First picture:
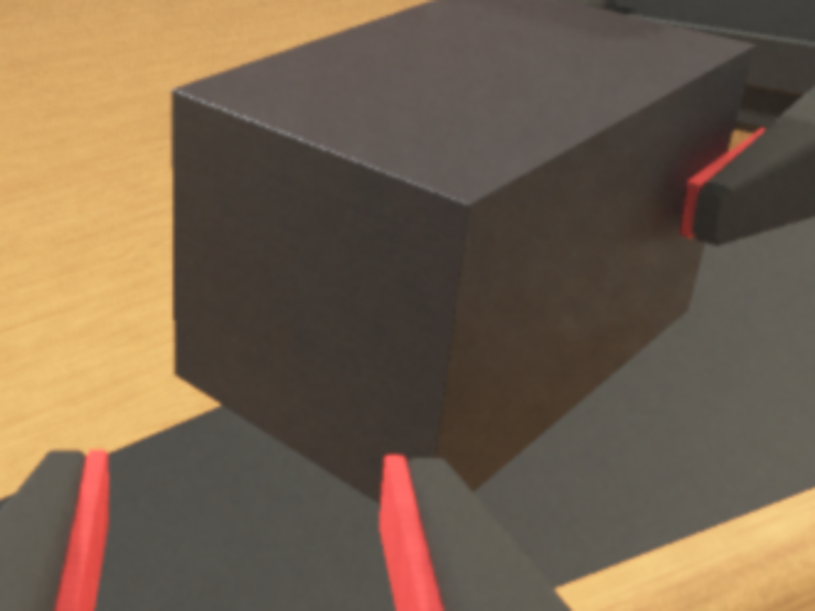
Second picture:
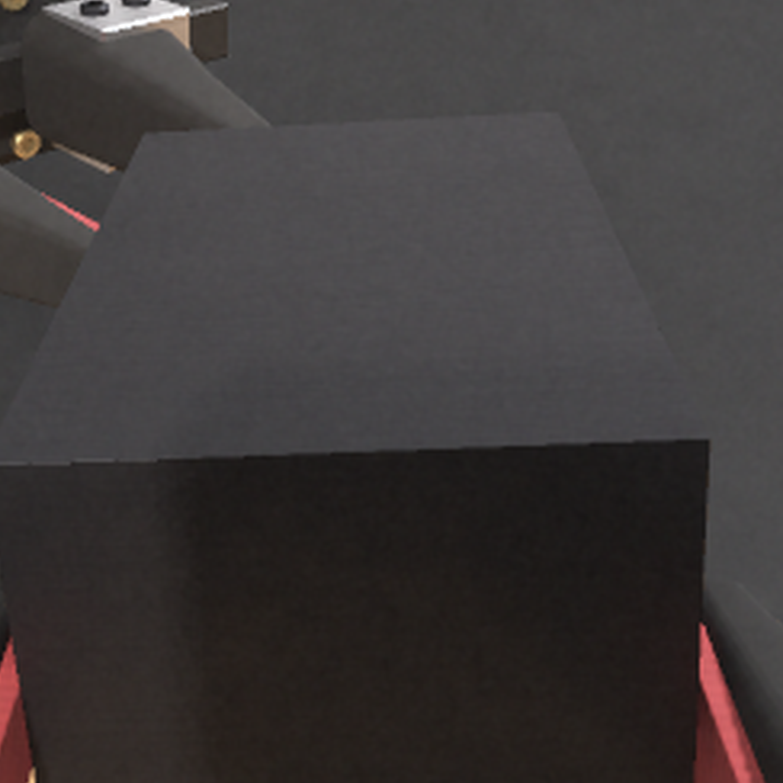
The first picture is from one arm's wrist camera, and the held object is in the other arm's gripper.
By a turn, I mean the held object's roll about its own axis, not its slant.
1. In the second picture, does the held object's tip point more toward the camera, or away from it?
away

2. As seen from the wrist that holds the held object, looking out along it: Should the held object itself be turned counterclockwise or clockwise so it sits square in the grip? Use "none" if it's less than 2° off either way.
clockwise

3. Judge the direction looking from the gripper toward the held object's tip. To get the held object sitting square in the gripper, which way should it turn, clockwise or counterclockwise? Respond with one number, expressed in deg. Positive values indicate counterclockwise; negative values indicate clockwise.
-4

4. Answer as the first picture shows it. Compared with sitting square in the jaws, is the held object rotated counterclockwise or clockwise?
clockwise

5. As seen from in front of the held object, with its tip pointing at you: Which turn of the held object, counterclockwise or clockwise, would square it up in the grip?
counterclockwise
